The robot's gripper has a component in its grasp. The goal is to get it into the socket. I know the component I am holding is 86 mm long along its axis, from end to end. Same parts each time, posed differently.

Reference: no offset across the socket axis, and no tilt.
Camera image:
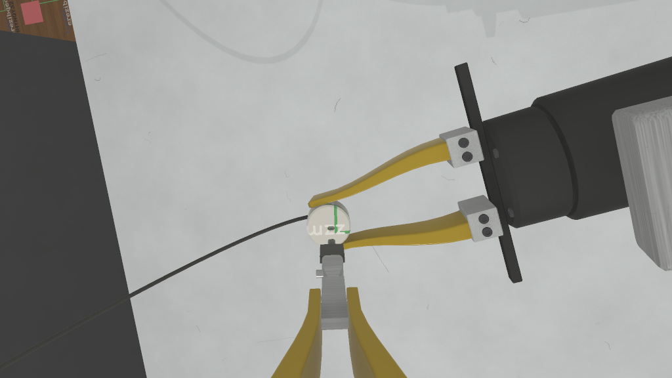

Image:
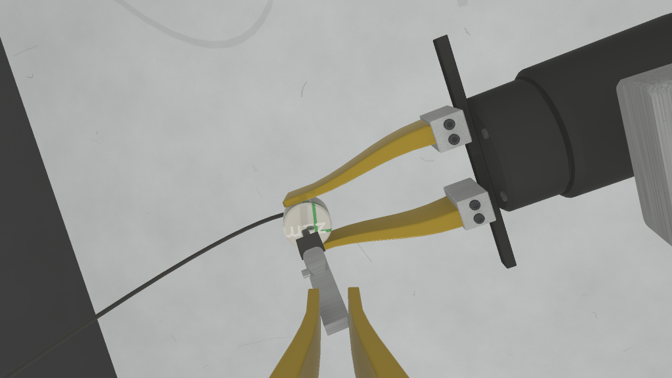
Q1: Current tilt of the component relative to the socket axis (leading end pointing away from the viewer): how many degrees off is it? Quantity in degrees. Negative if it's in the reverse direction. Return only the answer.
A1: -3

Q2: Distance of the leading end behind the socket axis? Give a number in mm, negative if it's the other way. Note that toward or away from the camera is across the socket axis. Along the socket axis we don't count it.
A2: 0
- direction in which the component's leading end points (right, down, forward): [-0.21, -0.29, 0.93]
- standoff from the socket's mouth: 2 mm

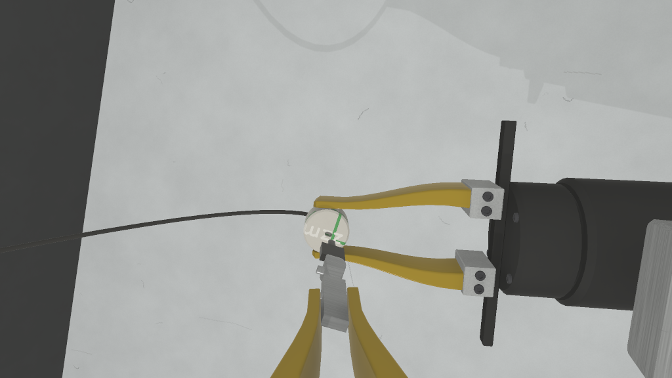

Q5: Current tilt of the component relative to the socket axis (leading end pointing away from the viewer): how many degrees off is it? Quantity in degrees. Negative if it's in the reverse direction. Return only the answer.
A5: 0

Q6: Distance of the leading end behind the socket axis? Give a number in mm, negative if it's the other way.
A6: 0
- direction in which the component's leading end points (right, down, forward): [-0.02, -0.21, 0.98]
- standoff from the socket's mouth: 13 mm

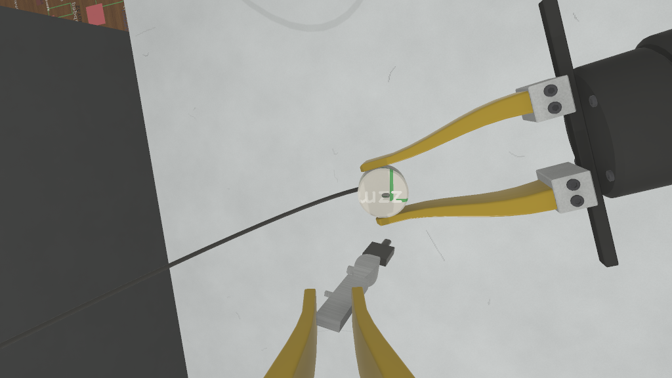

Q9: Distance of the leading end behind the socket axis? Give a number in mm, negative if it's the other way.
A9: 25
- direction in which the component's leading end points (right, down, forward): [0.36, -0.22, 0.91]

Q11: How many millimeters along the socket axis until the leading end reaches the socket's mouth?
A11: Unclear from nearly end-on: roughly 0 to 15 mm. A look from the side would help.

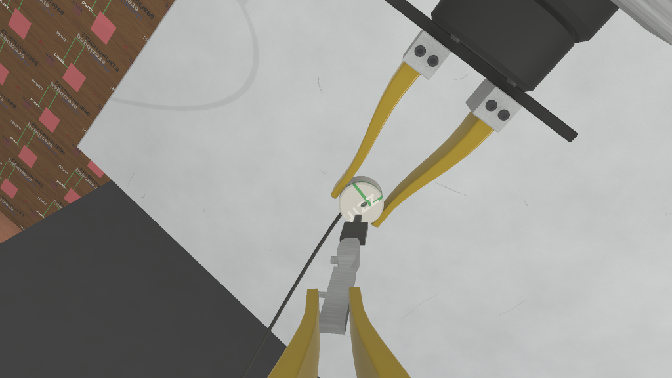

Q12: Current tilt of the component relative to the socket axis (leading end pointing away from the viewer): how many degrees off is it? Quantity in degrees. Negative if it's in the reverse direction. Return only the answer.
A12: -7

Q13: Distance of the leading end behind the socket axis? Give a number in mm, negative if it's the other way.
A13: -1
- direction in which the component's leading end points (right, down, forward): [0.16, -0.40, 0.90]
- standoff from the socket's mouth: 23 mm

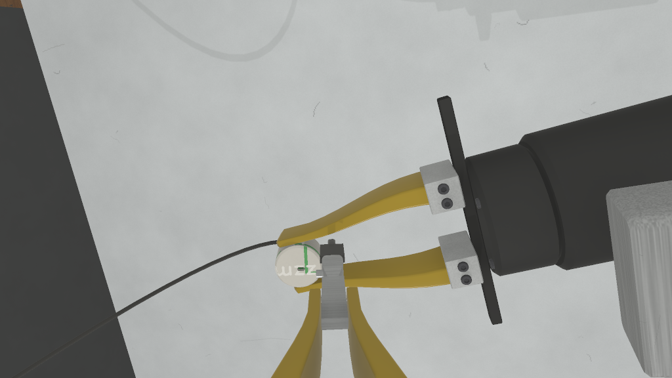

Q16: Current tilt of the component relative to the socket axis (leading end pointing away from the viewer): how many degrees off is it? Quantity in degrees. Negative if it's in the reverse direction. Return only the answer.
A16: 7

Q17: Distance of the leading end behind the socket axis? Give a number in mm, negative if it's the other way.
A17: -19
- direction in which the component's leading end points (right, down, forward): [-0.02, -0.21, 0.98]
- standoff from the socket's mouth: 1 mm

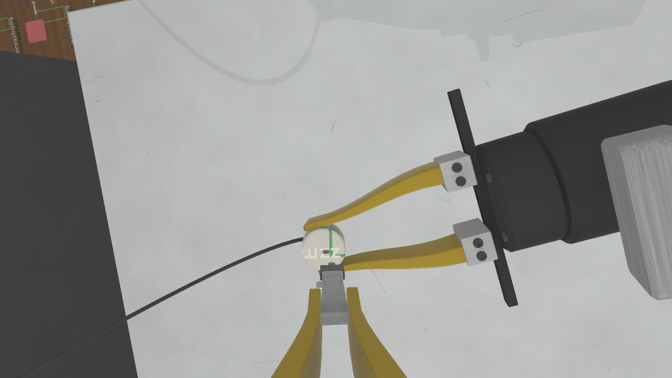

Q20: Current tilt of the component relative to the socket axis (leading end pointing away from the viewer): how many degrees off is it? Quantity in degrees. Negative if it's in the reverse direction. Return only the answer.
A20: 8

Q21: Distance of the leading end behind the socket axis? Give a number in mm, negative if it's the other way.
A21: 0
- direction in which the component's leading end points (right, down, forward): [-0.02, -0.04, 1.00]
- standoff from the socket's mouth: 21 mm
